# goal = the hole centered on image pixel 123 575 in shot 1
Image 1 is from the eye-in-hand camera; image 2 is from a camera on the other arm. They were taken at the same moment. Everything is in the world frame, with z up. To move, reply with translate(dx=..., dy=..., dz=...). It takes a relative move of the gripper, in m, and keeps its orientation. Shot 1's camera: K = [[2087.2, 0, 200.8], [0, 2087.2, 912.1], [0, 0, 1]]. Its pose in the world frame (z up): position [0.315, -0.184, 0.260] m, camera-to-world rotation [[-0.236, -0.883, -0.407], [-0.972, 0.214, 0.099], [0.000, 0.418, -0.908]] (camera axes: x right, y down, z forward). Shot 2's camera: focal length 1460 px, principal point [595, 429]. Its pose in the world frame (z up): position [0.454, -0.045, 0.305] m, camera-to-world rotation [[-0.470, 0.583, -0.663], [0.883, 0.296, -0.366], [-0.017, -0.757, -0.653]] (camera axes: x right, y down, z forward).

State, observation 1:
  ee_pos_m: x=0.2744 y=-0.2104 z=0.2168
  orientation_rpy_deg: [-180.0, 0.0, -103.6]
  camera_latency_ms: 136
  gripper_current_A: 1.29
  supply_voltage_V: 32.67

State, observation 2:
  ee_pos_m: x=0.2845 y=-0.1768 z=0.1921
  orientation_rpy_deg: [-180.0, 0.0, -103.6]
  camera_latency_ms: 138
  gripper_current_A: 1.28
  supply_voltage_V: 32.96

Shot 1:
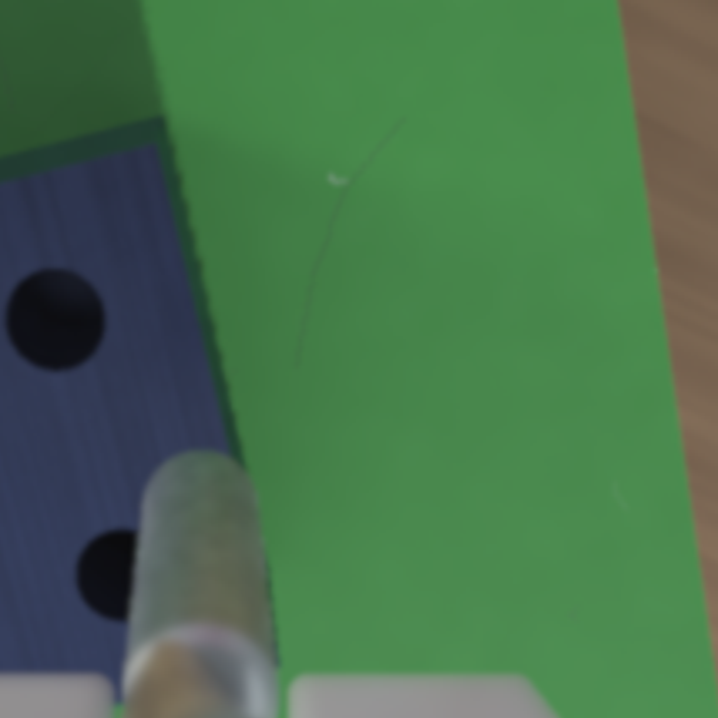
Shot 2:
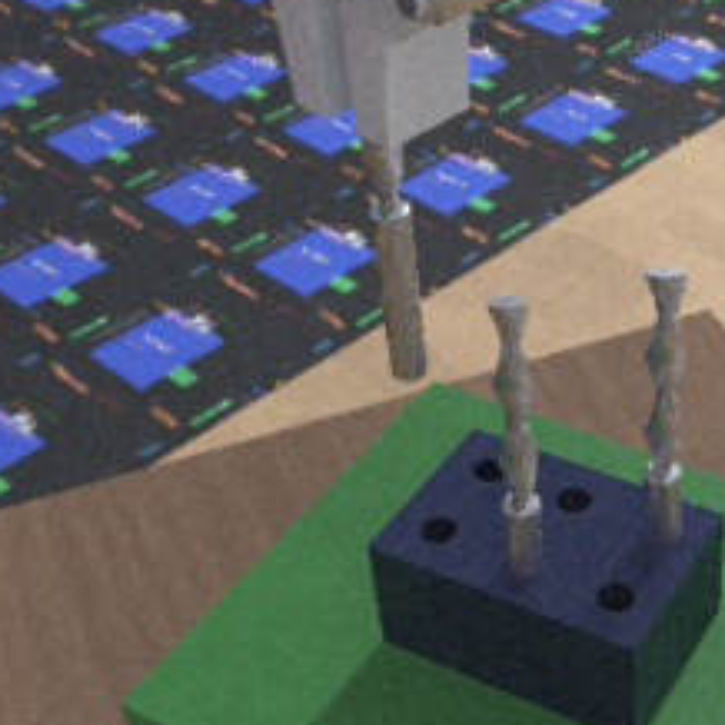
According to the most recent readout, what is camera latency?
138 ms

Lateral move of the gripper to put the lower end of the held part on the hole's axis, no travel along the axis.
translate(dx=-0.0107, dy=0.0086, dz=0.0000)

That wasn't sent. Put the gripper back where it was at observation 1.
translate(dx=-0.0101, dy=-0.0336, dz=0.0247)
